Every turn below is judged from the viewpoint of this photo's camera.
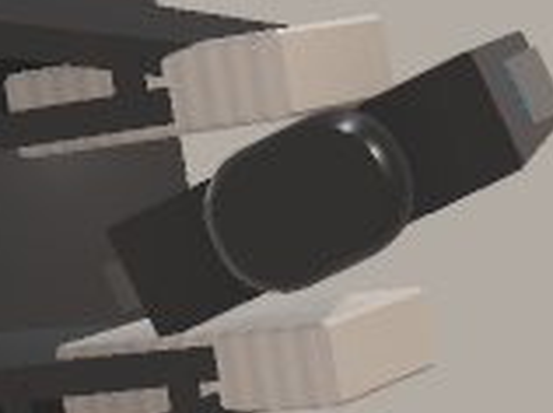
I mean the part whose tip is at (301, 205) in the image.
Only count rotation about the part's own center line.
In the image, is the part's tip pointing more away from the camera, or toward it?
toward

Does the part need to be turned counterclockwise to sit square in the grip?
no

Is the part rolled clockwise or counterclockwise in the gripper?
counterclockwise
